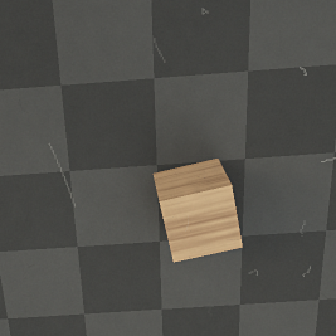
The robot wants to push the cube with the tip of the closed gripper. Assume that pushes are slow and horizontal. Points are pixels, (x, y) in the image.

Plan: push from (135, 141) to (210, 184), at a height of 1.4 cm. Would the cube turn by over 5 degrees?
Yes.

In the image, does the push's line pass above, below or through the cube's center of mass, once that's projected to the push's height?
Above it
